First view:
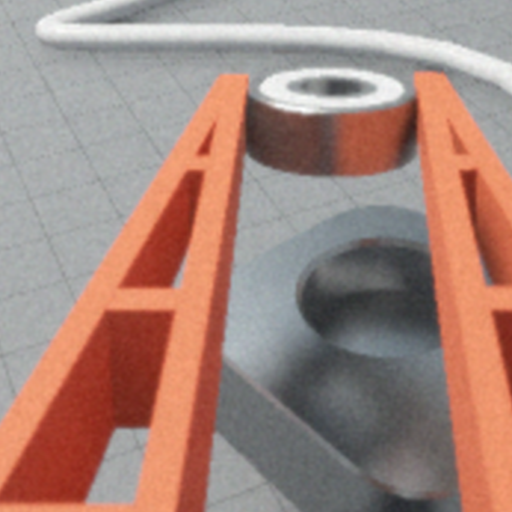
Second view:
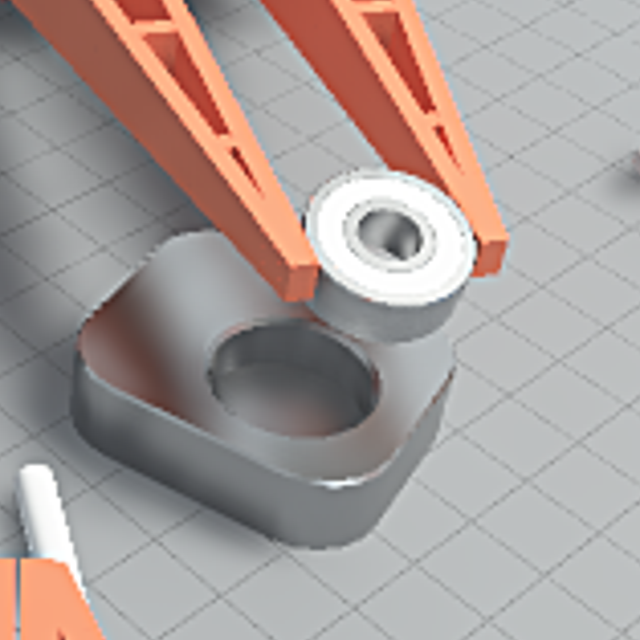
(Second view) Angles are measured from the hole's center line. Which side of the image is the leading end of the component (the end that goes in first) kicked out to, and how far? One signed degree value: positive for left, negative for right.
5°

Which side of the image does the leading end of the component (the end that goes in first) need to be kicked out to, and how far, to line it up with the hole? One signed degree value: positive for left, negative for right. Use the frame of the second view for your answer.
-5°

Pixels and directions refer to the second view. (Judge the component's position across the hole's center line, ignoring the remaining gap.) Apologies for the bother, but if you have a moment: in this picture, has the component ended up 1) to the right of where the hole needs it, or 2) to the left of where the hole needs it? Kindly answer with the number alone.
1

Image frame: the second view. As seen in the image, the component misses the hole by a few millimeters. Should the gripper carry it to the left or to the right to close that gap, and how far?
To the left, 8.1 mm

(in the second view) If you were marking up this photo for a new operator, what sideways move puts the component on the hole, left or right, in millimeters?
Left, 8.1 mm

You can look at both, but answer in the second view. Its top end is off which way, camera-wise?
Toward the camera.

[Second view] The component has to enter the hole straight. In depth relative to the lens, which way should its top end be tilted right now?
Away from the lens
